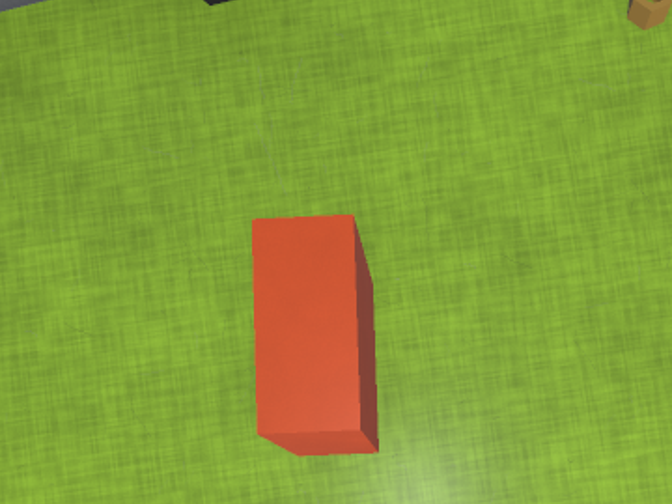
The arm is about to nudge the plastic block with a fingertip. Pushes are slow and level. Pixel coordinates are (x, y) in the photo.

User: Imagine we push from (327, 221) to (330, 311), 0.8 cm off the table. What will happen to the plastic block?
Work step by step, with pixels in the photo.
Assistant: In the photo, it goes mostly down.
The center of mass is at (322, 349). Projected to the push's height, it's at (331, 363).
The push's line passes through the center of mass.
Pushing down, through the center of mass, slides it with almost no turn.
Answer: It slides along with almost no turn.
